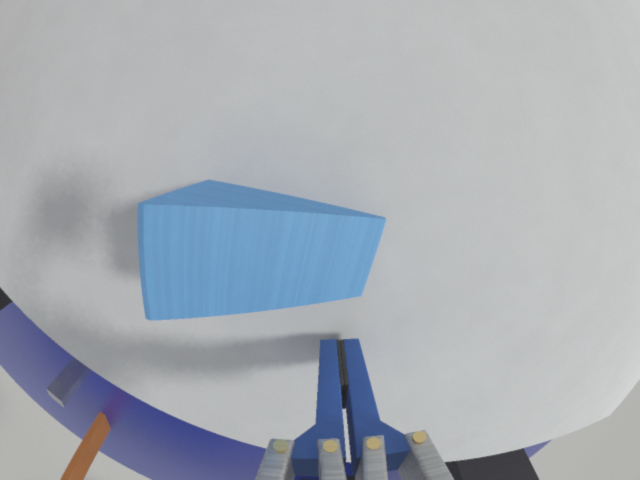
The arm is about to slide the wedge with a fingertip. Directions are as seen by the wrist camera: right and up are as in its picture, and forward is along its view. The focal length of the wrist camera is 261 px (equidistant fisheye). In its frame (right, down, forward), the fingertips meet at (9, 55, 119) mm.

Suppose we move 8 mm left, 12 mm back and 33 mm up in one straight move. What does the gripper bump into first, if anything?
The wedge

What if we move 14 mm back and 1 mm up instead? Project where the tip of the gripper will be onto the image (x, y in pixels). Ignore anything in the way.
(341, 362)
